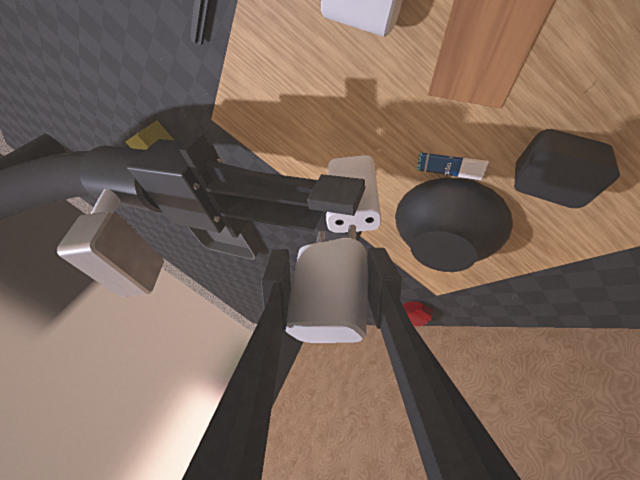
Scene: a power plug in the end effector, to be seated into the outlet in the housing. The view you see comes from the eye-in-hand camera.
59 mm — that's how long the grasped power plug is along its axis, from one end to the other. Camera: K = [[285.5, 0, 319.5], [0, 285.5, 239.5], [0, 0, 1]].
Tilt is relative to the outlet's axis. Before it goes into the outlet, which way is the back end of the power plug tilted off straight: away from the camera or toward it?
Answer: The back end is tilted 2.8° away from the camera.
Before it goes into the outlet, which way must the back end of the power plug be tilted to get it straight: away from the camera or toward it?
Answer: The back end must be tilted 2.8° toward the camera.
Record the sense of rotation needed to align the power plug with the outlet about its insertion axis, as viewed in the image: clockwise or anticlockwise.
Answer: clockwise
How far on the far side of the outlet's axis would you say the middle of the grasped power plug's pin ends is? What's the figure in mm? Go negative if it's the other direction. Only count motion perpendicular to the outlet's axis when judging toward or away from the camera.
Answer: -12.8
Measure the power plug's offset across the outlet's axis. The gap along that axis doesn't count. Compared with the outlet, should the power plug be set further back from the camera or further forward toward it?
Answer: Further back
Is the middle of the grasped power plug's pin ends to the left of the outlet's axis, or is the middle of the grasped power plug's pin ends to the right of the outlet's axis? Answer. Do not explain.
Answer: Left
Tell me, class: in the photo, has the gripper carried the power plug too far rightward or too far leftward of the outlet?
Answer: It has carried it too far leftward.
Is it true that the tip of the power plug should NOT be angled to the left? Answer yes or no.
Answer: no
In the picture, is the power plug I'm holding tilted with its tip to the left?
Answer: No
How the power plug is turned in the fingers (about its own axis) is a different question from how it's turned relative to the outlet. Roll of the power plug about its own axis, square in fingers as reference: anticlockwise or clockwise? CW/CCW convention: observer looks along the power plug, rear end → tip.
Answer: Anticlockwise
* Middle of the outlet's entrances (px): (354, 221)
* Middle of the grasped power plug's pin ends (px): (336, 229)
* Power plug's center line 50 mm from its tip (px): (326, 314)
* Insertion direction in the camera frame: [0.04, -0.77, 0.63]
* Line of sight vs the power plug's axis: 51.9°
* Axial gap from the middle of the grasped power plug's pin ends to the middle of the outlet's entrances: 17.9 mm
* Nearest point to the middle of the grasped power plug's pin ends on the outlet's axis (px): (355, 243)
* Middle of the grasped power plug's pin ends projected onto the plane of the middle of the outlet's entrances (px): (336, 207)
